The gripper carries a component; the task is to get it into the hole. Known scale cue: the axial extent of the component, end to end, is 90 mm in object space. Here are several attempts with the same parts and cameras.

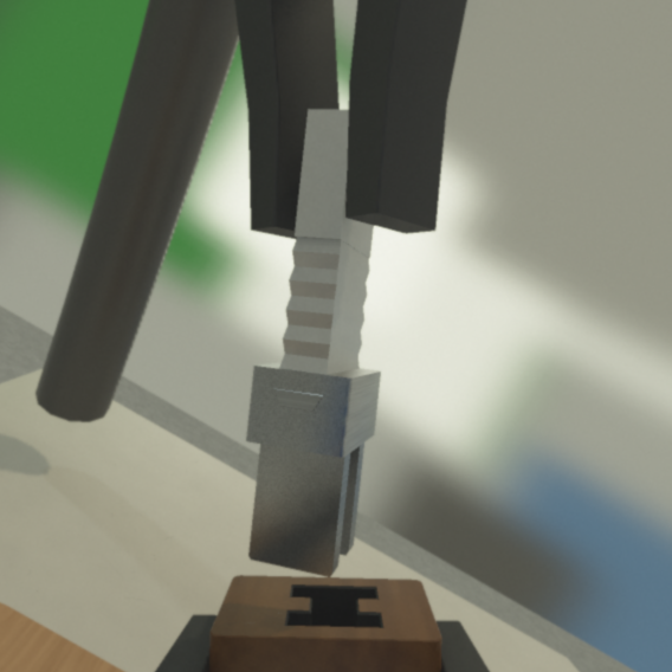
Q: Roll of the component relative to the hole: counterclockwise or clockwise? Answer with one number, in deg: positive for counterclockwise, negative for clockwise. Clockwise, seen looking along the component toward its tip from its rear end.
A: -16
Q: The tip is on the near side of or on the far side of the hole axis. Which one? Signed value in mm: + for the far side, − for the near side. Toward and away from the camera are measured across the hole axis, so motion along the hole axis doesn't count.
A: -3.6
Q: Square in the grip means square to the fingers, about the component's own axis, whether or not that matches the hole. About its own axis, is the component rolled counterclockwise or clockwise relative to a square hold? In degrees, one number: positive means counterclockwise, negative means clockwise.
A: 24
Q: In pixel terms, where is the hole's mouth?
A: x=334, y=604
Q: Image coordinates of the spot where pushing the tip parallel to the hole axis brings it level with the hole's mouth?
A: x=301, y=611
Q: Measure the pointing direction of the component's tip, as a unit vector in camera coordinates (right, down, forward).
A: [-0.11, 0.99, 0.00]

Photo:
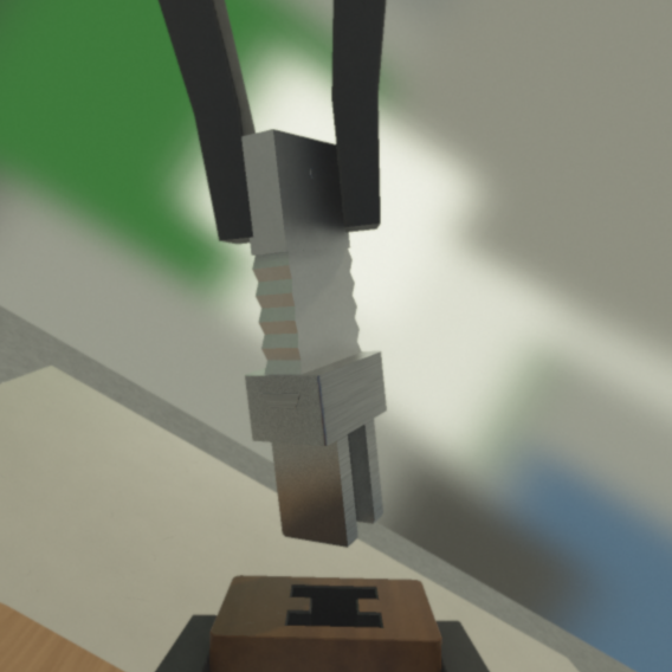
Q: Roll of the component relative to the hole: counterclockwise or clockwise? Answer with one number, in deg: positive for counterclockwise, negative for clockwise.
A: -31
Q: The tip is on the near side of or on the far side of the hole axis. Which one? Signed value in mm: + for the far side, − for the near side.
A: 11.6
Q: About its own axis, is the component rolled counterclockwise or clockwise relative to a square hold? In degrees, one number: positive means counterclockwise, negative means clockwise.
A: -29
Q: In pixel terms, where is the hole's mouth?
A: x=334, y=604
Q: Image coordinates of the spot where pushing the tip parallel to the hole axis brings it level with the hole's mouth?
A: x=332, y=582
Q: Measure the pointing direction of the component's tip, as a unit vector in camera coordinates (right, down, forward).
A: [0.10, 0.99, 0.10]

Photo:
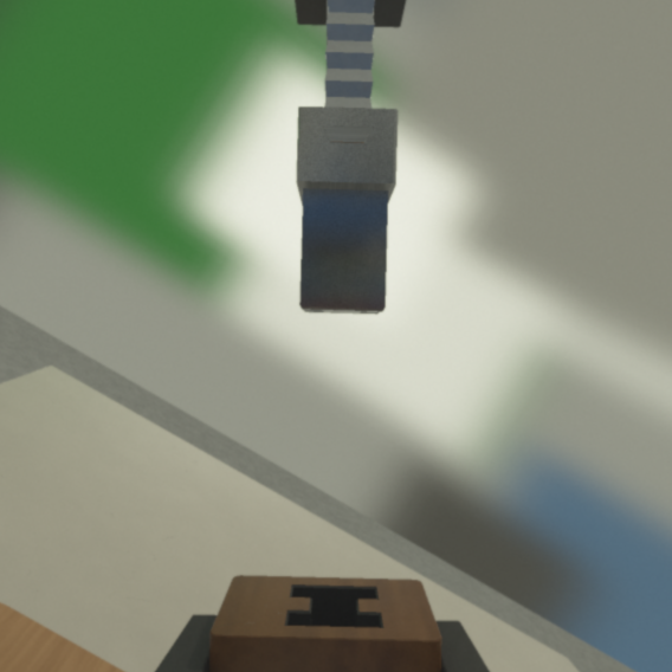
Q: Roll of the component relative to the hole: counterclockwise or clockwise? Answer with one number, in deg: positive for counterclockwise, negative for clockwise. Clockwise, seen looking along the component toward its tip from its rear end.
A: 0
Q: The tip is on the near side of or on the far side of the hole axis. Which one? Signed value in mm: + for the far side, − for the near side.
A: 0.0
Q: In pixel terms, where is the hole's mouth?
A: x=334, y=604
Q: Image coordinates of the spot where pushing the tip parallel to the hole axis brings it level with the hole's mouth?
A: x=334, y=604
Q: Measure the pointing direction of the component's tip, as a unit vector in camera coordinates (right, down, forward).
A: [-0.03, 1.00, -0.02]

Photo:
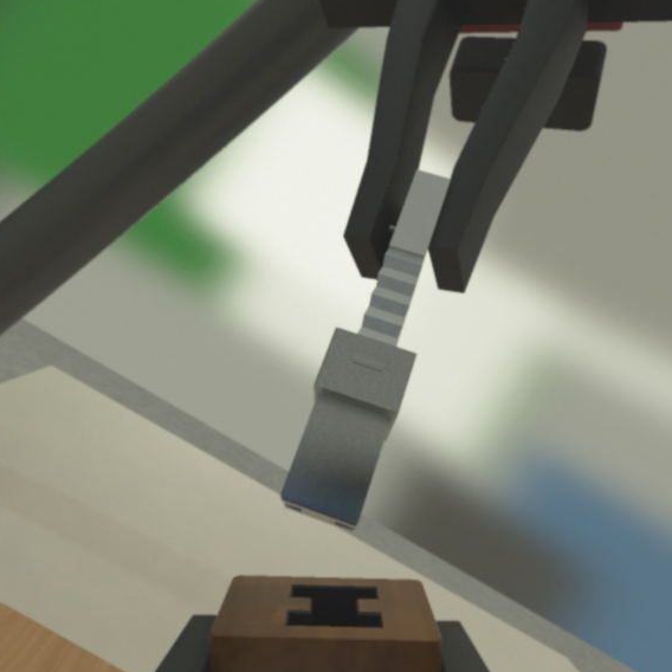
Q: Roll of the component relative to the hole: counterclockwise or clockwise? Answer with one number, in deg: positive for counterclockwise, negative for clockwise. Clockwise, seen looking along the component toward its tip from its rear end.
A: -3
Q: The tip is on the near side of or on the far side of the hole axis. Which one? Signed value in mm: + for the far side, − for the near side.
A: 5.0
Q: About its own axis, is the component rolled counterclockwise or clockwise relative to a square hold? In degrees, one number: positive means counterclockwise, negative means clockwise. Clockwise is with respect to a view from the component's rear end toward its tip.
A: 18
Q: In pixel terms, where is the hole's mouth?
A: x=334, y=604
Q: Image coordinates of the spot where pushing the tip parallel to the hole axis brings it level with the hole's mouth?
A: x=315, y=594
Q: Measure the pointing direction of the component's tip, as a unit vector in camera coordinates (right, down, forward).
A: [-0.33, 0.87, -0.37]

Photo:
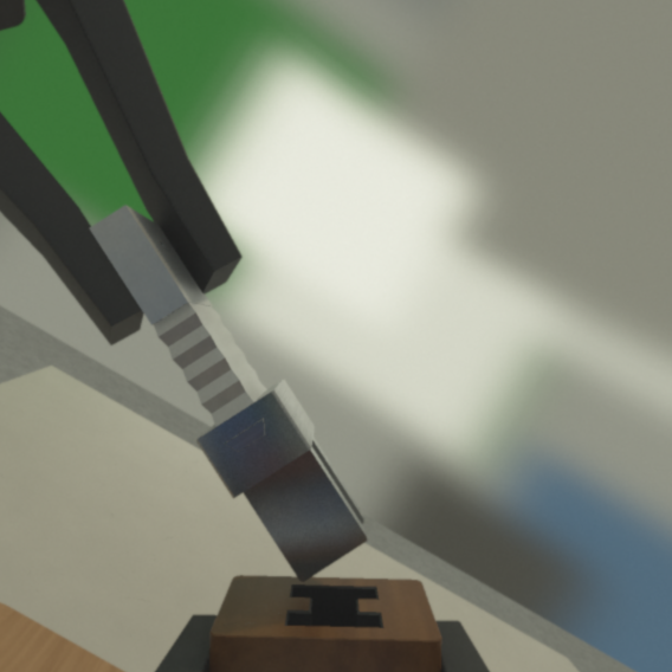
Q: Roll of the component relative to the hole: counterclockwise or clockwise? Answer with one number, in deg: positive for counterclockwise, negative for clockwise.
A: 0
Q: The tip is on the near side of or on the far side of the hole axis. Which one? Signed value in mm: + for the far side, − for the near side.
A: 10.5
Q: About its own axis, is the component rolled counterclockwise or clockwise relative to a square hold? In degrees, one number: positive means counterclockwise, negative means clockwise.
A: -24
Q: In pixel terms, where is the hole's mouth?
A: x=334, y=604
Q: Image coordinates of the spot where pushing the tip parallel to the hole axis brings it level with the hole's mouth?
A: x=334, y=584
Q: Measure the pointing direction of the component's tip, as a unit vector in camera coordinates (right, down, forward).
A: [0.54, 0.84, 0.00]

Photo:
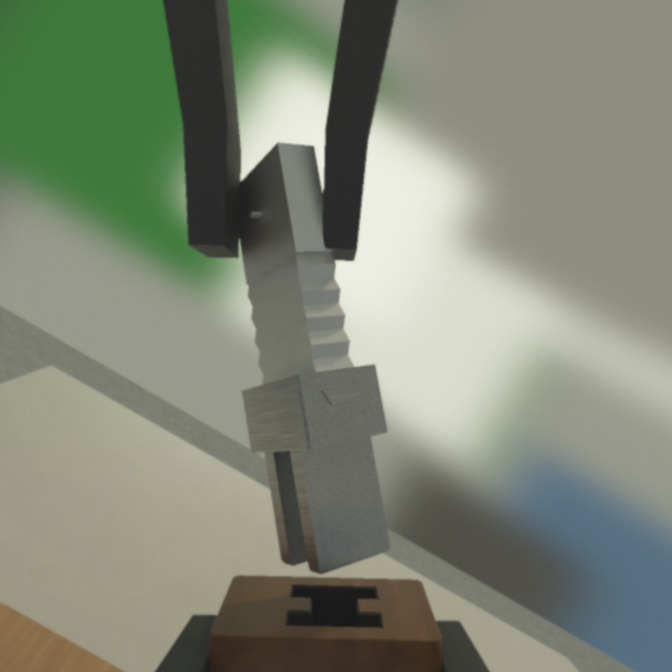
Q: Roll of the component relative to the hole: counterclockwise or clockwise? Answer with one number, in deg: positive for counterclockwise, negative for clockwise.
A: 31
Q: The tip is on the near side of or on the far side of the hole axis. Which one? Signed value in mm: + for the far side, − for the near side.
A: 0.0
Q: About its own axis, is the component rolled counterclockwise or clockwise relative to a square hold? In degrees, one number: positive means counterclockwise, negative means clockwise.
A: 31
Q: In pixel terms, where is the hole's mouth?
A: x=334, y=604
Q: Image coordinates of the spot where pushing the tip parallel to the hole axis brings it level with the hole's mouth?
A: x=334, y=604
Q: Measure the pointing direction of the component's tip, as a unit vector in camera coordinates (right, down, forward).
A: [0.17, 0.98, -0.13]
